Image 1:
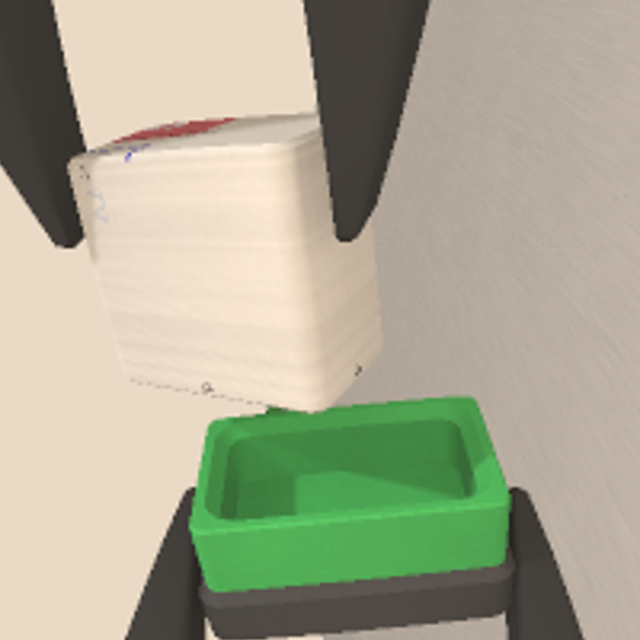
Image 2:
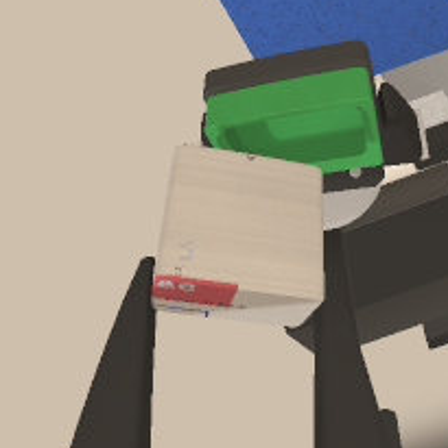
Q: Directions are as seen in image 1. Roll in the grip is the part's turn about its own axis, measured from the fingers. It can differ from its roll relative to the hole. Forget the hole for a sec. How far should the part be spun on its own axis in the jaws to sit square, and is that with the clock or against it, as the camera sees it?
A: 11.6 degrees against the clock
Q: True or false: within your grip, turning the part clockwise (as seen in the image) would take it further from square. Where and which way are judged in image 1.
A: True
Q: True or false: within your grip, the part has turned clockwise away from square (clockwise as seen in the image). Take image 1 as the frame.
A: True
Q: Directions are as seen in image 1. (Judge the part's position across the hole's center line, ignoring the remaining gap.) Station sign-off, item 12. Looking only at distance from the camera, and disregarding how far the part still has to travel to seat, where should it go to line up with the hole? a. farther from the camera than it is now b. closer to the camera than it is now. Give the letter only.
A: b
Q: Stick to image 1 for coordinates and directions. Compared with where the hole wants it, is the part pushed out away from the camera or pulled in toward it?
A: Pushed out
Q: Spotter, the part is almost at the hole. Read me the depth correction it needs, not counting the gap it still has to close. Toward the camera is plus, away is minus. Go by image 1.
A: +8.7 mm
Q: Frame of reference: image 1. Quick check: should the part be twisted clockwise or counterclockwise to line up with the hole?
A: counterclockwise
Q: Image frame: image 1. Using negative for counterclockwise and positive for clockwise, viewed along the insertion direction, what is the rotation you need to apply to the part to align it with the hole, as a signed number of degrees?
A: -29.9°
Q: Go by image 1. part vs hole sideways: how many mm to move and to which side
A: 12.2 mm, right
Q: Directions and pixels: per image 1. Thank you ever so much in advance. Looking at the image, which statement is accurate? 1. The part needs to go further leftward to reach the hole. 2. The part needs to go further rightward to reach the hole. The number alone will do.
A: 2
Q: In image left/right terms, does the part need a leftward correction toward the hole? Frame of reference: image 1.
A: No
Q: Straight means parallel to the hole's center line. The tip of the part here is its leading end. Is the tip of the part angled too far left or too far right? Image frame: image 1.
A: Too far right
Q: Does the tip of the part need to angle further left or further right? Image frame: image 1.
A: Further left
